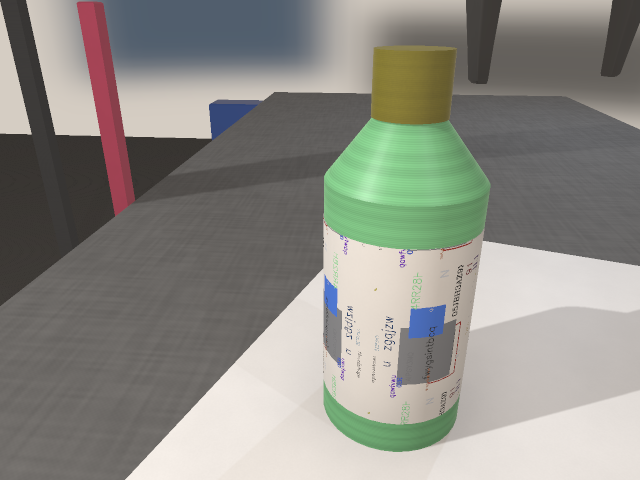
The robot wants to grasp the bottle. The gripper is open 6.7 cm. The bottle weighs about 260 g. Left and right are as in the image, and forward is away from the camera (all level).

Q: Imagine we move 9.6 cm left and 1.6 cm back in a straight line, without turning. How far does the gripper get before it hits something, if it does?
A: All the way
